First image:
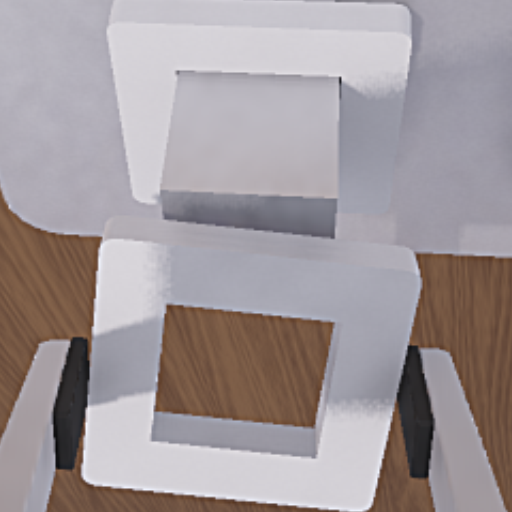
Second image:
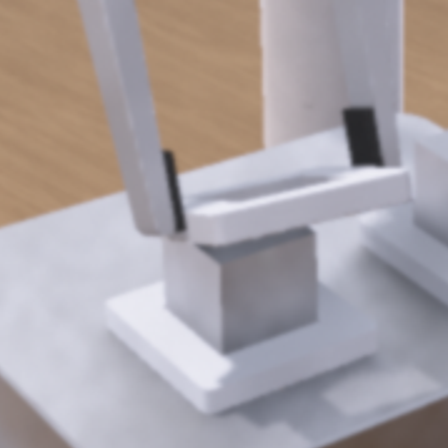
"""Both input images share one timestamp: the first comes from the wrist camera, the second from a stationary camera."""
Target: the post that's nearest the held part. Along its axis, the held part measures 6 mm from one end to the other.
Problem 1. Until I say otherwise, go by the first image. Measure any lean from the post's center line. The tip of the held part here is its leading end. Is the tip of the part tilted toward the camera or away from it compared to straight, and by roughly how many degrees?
Away from the camera, 23°
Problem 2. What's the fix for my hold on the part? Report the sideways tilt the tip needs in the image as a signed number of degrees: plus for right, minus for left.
2°
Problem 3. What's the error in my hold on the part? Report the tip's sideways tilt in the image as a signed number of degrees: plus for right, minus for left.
-2°
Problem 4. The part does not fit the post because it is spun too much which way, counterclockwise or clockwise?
clockwise
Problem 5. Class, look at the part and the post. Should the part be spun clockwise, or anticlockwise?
anticlockwise
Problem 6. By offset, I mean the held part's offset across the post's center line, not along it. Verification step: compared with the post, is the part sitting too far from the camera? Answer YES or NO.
YES
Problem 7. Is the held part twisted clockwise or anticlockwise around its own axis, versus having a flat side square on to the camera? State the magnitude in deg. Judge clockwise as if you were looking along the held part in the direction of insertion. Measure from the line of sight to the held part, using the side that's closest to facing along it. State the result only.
clockwise, 6°
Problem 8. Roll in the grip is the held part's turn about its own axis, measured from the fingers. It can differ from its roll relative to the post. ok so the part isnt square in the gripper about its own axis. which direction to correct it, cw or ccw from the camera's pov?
ccw
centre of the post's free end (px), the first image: (249, 244)
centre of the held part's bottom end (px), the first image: (244, 355)
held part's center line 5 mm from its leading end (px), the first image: (243, 379)
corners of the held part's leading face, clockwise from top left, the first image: (106, 212), (418, 246), (366, 482), (87, 453)
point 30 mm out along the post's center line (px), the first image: (231, 462)
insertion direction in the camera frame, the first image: [0.08, -0.72, 0.69]
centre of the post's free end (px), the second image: (238, 225)
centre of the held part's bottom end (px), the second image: (276, 218)
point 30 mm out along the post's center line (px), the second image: (235, 91)
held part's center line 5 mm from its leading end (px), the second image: (271, 193)
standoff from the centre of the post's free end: 8.5 mm
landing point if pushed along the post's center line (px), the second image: (277, 256)
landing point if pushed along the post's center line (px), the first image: (248, 301)
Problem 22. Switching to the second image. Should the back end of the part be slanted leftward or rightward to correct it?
It should be slanted rightward.
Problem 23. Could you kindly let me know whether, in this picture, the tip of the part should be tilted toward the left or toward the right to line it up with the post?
The tip should be tilted toward the left.
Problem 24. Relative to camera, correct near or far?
Far
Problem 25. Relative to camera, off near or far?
Near
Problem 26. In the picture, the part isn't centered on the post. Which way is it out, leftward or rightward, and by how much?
Rightward, 7.5 mm
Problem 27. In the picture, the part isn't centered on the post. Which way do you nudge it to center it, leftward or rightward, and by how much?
Leftward, 7.5 mm
